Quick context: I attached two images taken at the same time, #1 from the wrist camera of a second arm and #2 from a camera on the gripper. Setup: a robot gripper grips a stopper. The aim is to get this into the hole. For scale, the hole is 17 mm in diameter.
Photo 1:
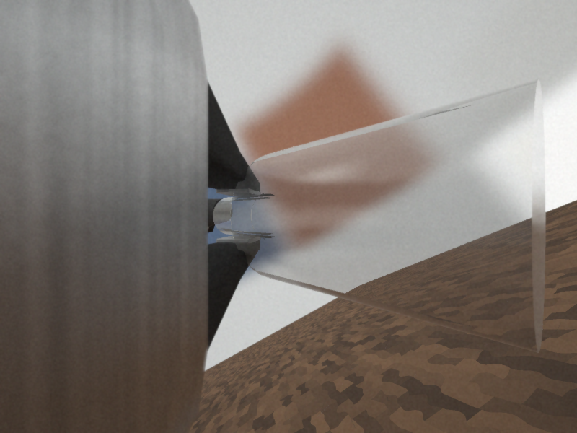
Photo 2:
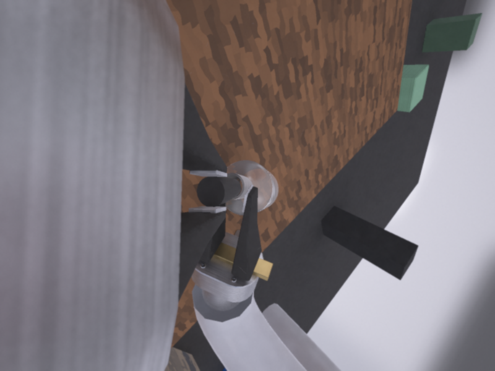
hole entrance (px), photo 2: [231, 186]
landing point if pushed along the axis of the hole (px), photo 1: [229, 210]
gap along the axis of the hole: 6.9 mm
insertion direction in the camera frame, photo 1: [0.69, 0.00, -0.72]
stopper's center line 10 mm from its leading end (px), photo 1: [212, 211]
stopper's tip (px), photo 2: [232, 187]
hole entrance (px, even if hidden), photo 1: [230, 215]
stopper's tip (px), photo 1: [223, 210]
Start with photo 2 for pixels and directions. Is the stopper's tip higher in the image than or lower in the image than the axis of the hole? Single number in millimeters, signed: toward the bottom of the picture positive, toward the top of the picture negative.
+0.9
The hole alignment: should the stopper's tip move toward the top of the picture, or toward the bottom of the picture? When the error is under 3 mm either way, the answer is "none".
none
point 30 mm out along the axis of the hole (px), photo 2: [217, 184]
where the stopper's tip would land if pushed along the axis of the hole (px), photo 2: [235, 187]
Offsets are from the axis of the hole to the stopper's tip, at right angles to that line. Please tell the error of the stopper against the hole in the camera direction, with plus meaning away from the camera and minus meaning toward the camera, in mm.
-2.9 mm
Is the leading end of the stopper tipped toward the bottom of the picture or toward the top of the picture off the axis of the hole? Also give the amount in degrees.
6.4° up
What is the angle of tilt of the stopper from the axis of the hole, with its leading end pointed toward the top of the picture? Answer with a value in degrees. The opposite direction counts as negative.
+6.4
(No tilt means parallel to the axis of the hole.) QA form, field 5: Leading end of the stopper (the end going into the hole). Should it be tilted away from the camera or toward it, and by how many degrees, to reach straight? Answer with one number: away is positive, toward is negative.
6.0°
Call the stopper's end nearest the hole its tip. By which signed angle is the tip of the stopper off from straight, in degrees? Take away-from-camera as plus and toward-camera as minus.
-6.0°
